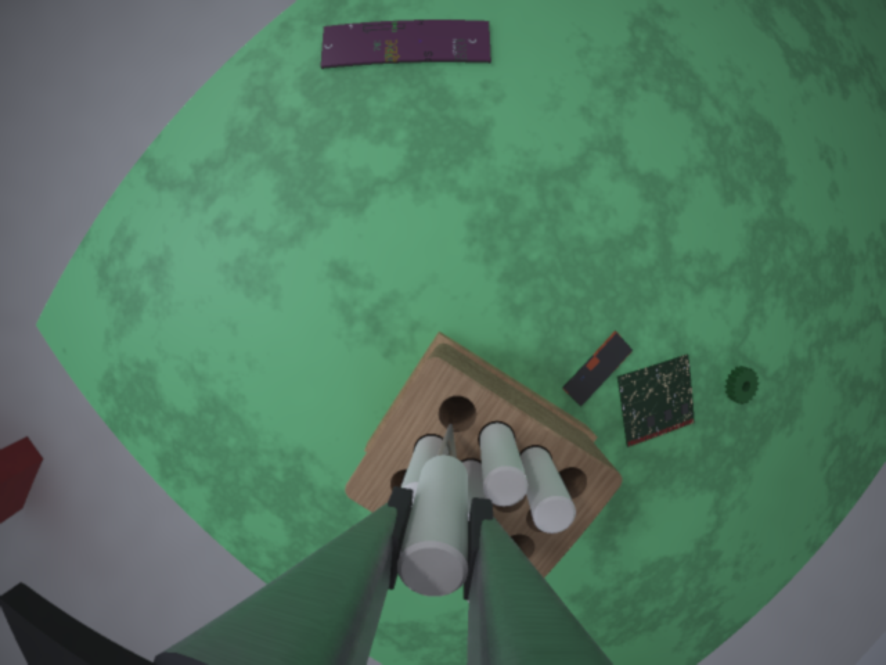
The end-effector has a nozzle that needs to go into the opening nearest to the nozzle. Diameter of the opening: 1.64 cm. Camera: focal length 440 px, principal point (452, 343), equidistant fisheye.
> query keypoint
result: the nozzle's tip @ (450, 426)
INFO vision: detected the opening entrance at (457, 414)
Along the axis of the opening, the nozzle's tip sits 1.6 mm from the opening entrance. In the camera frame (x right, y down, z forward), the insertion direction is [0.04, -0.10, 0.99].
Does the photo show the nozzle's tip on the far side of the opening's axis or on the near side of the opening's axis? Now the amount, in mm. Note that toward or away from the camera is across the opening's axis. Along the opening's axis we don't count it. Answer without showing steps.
Far side, 5.3 mm
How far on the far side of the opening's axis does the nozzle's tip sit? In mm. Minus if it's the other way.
5.3
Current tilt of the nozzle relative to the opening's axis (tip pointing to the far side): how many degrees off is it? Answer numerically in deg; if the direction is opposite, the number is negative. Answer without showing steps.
0
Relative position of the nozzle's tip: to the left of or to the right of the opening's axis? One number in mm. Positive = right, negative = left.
-2.2
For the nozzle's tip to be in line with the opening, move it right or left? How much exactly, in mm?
Right, 2.2 mm
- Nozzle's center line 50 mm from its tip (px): (445, 470)
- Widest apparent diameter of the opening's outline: 38 px
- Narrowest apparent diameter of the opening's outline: 37 px
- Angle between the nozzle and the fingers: 1°
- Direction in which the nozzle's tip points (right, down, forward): [0.03, -0.10, 0.99]
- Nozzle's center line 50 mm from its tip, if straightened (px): (443, 470)
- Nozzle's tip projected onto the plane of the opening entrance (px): (450, 425)
